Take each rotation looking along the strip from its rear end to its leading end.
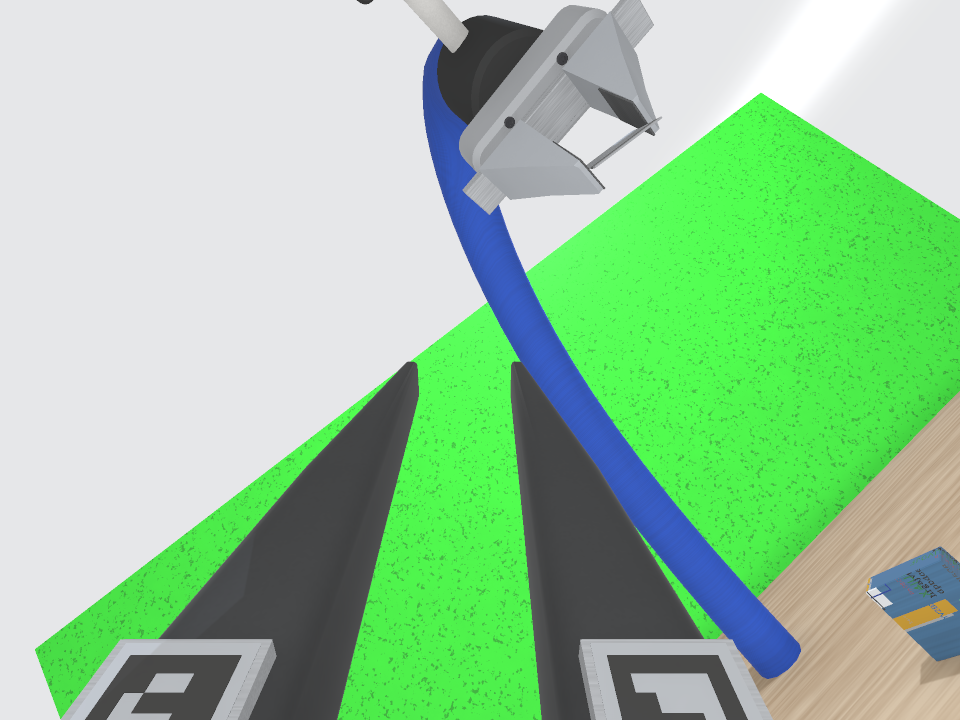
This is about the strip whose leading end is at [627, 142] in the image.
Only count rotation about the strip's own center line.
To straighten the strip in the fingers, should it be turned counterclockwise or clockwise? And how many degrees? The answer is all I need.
Clockwise, 12 deg
